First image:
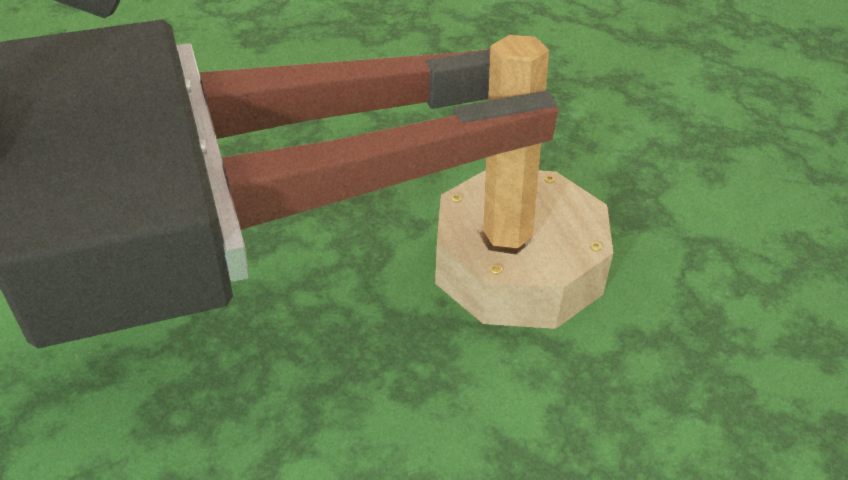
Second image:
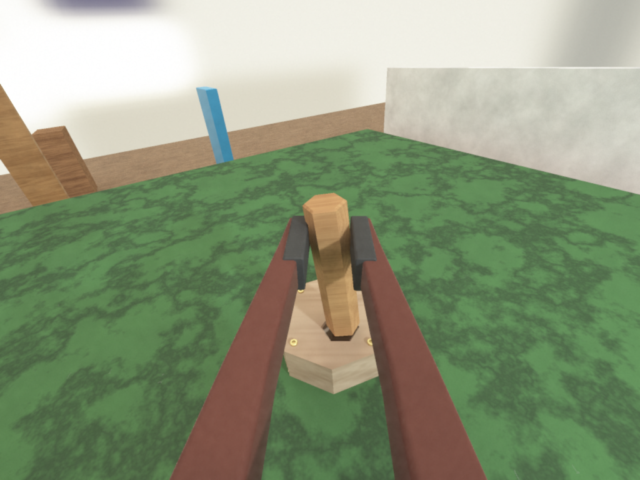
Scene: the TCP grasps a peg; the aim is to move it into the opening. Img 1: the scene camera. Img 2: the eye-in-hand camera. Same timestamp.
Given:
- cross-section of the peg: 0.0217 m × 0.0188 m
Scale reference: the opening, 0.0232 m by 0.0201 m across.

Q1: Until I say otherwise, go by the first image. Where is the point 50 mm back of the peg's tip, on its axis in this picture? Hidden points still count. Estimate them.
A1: [514, 137]
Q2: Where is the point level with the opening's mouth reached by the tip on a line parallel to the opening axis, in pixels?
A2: [507, 238]
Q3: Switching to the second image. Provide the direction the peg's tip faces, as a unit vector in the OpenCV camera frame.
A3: [0.15, 0.82, 0.56]
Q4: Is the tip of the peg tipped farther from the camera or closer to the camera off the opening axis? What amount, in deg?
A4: farther, 0.4°
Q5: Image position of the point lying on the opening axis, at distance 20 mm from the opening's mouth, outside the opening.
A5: [338, 305]
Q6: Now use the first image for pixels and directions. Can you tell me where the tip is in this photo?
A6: [507, 234]
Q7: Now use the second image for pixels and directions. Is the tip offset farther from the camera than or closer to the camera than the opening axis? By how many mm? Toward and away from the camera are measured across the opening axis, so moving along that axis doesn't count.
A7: 0 mm
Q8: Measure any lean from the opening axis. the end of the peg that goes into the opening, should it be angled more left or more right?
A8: left
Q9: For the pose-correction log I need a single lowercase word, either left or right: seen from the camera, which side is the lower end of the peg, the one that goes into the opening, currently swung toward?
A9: right
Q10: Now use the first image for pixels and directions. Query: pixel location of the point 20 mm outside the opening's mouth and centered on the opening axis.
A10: [509, 201]
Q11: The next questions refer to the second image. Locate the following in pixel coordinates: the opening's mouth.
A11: [339, 327]
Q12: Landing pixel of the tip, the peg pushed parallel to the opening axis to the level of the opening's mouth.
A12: [343, 327]
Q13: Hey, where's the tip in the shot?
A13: [343, 324]
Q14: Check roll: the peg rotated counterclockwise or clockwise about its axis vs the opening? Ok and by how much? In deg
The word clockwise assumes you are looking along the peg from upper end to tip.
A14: counterclockwise, 0.5°
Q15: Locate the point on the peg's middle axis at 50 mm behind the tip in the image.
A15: [334, 265]
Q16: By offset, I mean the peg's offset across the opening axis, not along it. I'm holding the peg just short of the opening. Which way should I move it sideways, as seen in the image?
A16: Left.
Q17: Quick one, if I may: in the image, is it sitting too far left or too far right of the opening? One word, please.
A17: right
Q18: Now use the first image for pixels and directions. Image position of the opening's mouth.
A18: [505, 235]
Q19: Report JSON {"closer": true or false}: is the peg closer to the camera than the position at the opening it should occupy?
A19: {"closer": true}
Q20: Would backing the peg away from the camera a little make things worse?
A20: No
